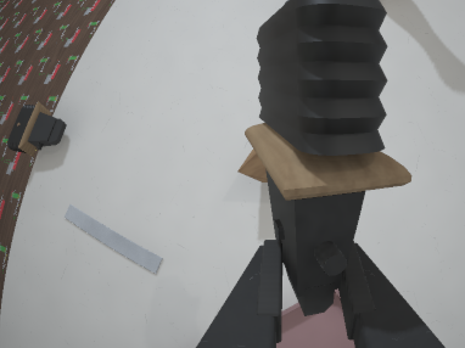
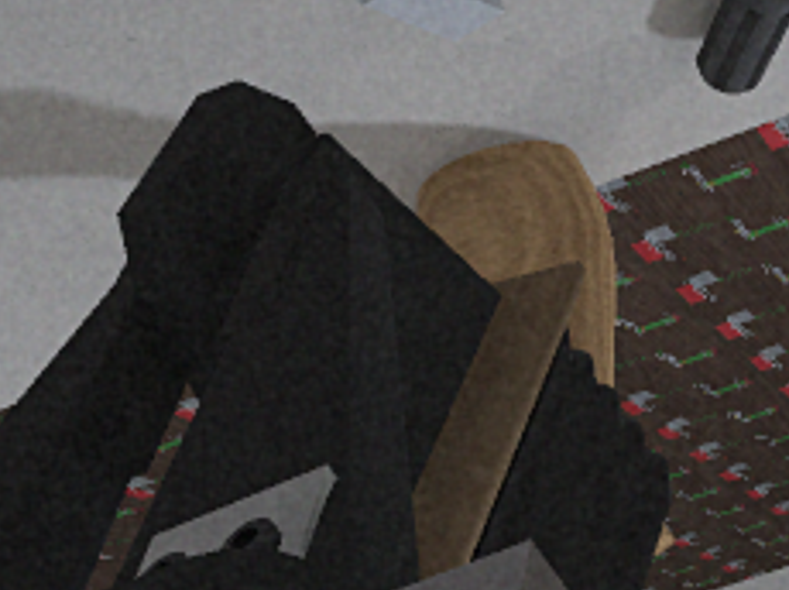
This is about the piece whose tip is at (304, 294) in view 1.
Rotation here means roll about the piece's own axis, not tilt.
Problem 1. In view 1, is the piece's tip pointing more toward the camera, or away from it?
away
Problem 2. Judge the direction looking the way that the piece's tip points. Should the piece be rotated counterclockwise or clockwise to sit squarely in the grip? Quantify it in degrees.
14° clockwise
